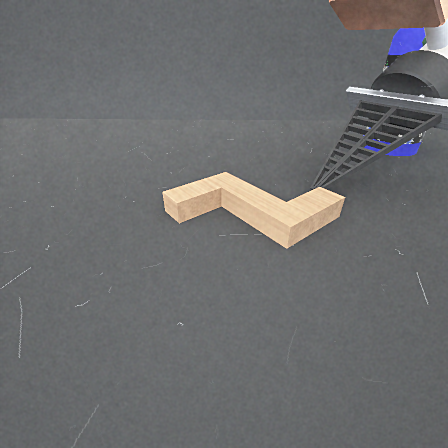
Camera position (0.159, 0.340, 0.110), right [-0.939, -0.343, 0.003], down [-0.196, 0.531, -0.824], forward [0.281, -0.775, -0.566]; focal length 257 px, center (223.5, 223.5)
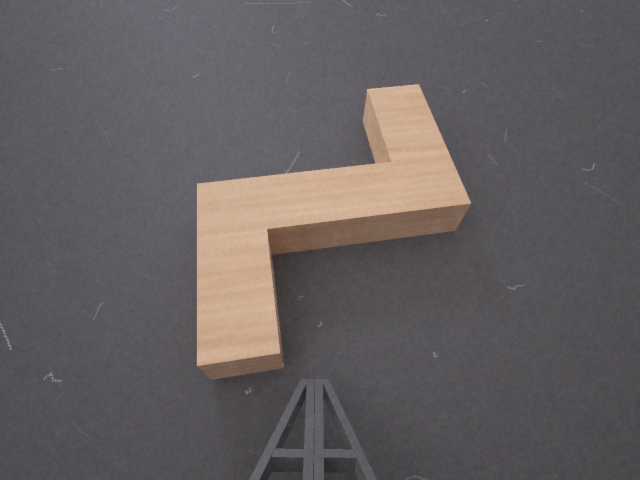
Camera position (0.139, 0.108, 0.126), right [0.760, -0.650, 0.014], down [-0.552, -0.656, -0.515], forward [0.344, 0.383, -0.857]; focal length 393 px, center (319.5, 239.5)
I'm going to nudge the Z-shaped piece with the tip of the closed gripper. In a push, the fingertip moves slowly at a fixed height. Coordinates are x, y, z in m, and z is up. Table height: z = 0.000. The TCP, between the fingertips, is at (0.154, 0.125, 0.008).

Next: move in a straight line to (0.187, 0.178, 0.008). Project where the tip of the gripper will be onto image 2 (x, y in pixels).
(291, 209)

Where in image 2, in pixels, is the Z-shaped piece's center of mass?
(331, 208)

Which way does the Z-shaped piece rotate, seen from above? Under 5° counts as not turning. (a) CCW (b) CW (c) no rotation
b
